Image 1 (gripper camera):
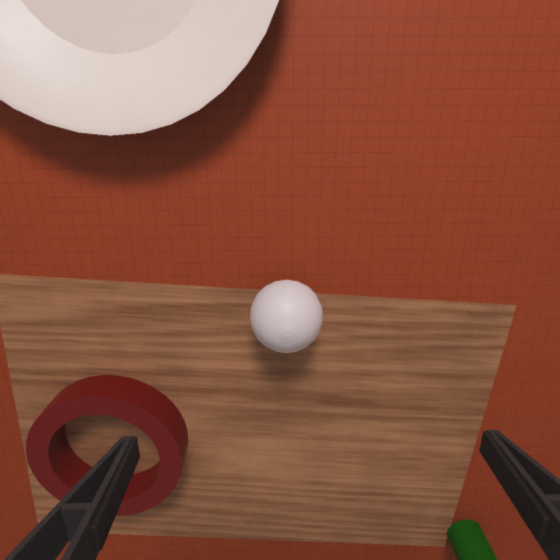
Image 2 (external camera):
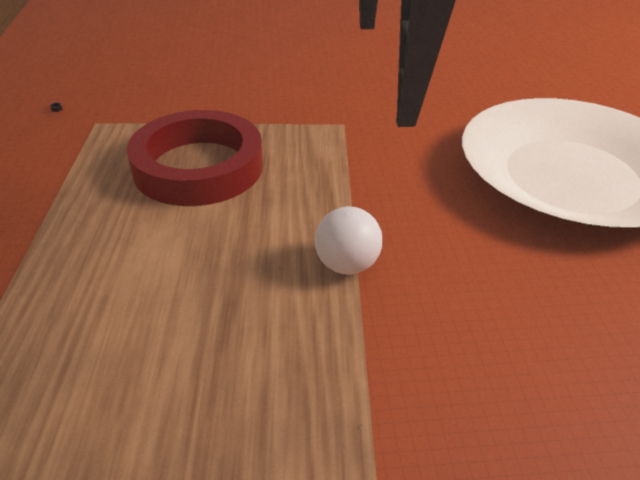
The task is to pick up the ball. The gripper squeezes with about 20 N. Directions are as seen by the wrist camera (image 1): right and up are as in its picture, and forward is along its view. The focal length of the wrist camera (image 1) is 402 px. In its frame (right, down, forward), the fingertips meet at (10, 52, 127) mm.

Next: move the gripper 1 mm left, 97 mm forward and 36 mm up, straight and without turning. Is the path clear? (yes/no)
yes

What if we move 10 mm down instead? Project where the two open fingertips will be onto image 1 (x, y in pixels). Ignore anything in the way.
(139, 478) and (480, 472)

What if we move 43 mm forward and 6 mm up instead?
(175, 388) and (429, 384)

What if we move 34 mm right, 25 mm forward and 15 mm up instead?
(253, 378) and (538, 373)

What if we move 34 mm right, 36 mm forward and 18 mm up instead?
(254, 365) and (520, 361)
